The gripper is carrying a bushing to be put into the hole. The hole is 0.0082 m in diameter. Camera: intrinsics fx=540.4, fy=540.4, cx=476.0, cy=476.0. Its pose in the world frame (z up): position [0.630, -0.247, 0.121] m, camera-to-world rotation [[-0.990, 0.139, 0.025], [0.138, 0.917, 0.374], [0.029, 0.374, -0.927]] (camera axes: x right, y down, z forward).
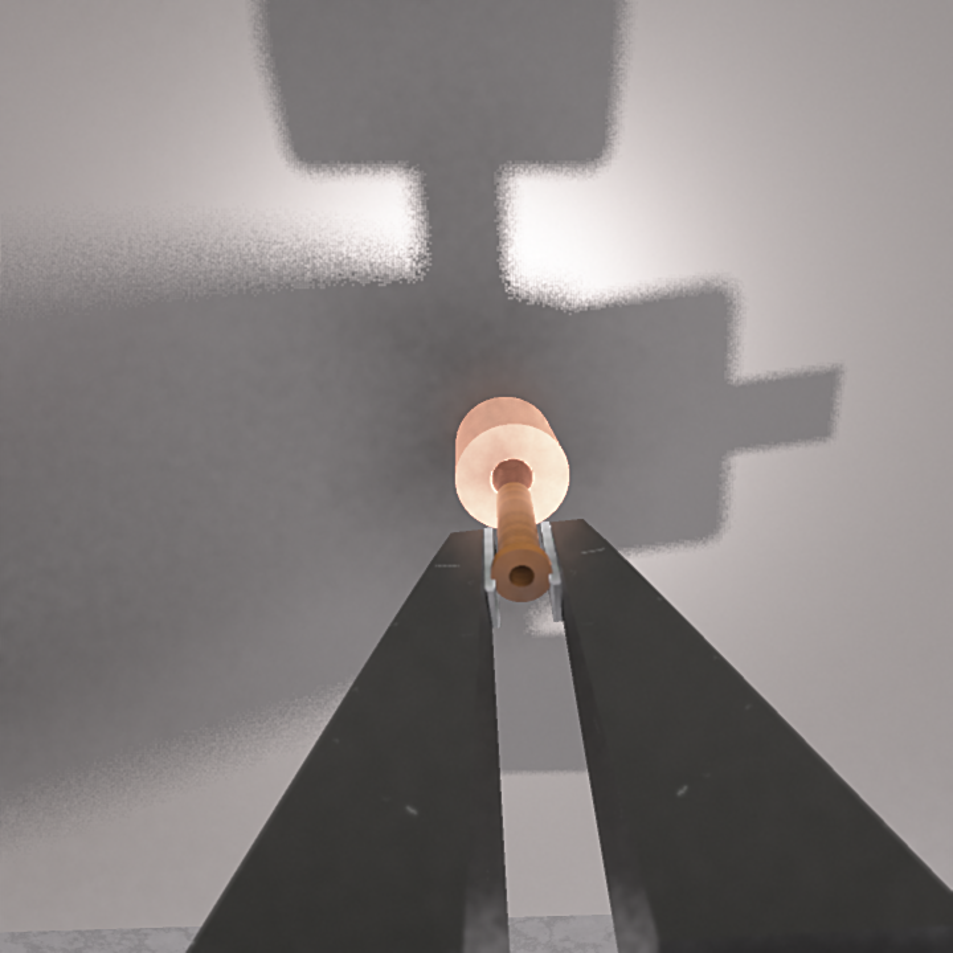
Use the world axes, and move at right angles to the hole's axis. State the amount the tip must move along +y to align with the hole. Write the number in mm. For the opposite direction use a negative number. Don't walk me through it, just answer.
-3

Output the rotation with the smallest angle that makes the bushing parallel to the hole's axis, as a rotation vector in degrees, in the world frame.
[0, -3, 0]

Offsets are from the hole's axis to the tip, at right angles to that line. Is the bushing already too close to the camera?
No

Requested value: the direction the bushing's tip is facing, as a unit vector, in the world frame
[-0.05, 0.00, -1.00]

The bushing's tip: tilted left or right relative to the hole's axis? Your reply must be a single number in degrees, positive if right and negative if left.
2.8

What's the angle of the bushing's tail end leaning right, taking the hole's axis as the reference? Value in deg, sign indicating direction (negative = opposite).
-2.8

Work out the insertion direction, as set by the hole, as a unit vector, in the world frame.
[0.00, 0.00, -1.00]

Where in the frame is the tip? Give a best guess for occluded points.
(513, 498)

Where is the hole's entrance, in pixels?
(512, 479)

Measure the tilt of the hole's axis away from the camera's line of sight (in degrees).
22.9°

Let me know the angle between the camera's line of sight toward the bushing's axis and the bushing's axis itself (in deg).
24.8°

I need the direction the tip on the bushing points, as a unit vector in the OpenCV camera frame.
[0.02, -0.38, 0.92]

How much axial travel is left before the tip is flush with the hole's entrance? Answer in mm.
4 mm

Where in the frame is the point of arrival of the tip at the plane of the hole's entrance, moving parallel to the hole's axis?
(511, 491)
